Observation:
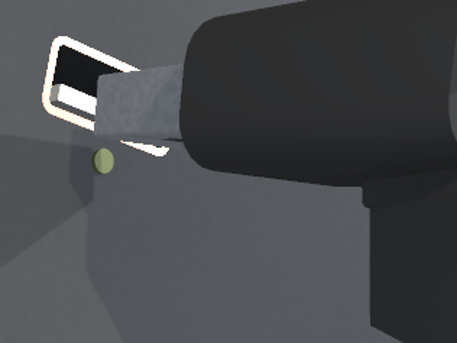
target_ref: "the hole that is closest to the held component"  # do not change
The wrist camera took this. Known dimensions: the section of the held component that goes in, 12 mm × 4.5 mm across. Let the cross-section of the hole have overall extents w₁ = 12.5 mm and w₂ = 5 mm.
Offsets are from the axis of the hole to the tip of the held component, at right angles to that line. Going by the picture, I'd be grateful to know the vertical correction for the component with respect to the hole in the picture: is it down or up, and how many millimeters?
Up, 2 mm
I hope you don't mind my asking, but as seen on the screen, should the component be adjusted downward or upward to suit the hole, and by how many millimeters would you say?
Upward, 2 mm
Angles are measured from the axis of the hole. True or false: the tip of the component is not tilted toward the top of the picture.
False
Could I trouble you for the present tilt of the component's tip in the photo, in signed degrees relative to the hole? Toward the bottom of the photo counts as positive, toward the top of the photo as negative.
-3.8°
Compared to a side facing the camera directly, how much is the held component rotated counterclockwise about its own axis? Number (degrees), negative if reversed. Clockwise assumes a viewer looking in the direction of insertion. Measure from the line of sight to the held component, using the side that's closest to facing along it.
-10.0
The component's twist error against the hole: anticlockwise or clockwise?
The twist error is anticlockwise.
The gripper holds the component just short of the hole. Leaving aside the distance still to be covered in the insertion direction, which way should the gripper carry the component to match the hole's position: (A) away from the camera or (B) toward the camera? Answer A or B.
A
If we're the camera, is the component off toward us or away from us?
toward us
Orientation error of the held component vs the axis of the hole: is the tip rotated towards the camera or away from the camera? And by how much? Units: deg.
Away, 1.9 deg
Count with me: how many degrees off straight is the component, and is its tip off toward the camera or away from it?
1.9 degrees, away from the camera.
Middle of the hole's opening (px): (112, 98)
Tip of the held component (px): (155, 116)
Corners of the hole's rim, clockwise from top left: (59, 42), (172, 93), (162, 149), (47, 104)
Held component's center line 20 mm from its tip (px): (379, 99)
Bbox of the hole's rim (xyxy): [47, 42, 172, 149]
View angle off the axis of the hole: 41.2 deg
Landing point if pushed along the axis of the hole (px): (104, 125)
